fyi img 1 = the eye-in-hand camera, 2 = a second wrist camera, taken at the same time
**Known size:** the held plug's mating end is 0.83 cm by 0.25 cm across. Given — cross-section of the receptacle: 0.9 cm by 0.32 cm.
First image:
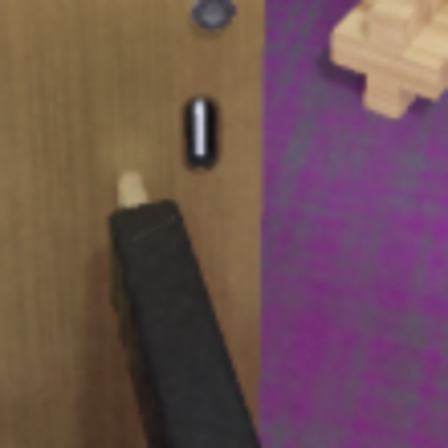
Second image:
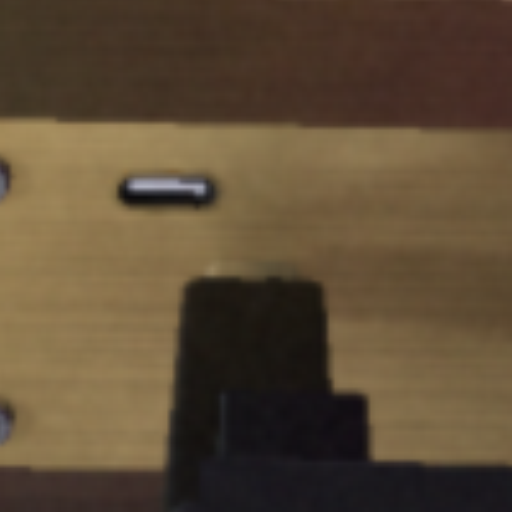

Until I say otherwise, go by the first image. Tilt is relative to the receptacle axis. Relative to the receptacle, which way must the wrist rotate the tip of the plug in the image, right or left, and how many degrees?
Right, 8 degrees
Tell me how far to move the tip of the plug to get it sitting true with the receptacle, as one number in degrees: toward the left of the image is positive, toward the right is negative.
-8°
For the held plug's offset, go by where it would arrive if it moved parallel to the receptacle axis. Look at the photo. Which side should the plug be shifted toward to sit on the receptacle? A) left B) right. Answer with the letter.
B
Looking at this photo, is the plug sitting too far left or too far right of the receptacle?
It's sitting too far left.
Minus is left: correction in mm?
8.6 mm
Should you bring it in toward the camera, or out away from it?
In toward the camera
